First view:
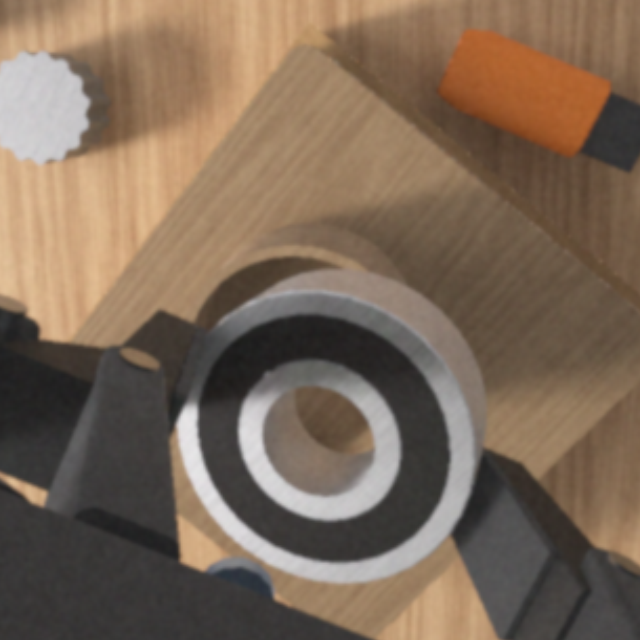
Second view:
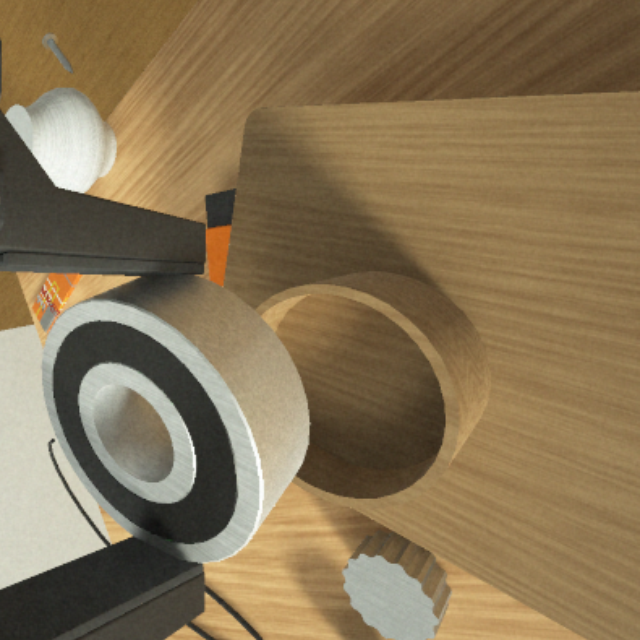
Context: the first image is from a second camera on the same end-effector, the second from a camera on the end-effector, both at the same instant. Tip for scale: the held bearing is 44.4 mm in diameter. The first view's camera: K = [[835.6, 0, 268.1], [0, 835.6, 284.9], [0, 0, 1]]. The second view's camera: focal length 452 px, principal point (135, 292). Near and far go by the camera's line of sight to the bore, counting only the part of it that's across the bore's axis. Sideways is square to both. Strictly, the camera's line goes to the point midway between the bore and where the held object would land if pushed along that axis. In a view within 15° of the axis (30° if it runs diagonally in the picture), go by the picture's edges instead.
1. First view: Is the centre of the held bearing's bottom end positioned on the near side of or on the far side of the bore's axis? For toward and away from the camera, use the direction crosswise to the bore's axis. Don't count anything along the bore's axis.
near side
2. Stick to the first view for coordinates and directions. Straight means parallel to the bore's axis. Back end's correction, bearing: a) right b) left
a
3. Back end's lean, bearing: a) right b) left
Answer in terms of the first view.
b
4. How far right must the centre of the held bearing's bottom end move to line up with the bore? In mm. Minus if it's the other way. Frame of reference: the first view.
-10.6
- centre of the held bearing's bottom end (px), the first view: (344, 404)
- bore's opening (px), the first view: (294, 364)
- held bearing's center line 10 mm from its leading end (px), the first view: (328, 427)
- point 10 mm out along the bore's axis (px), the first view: (288, 380)
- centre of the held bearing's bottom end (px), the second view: (187, 389)
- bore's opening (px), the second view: (324, 395)
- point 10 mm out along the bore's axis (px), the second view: (303, 409)
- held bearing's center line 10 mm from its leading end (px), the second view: (153, 415)
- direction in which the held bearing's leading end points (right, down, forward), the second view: [0.65, -0.29, 0.70]
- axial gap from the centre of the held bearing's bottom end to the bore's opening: 34.1 mm
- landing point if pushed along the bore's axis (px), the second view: (281, 350)
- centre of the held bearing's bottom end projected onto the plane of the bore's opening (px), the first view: (356, 343)
